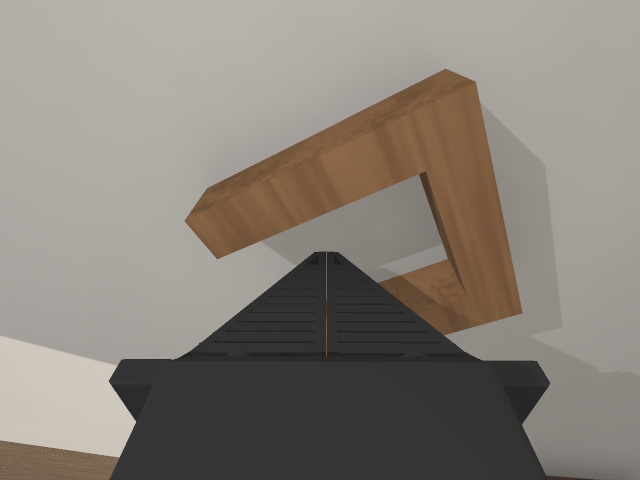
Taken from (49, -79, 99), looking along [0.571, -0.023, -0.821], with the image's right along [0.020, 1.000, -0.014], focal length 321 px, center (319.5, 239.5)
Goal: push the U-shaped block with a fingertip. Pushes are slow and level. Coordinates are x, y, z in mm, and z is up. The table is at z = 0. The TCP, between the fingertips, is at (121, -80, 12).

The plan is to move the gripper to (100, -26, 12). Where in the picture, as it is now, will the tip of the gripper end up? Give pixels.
(498, 210)

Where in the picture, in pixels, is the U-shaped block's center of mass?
(387, 243)

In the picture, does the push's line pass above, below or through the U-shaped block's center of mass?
Through it

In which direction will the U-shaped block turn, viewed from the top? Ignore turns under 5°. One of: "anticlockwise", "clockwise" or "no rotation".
no rotation

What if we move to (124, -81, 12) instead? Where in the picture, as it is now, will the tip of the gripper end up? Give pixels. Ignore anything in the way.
(322, 271)
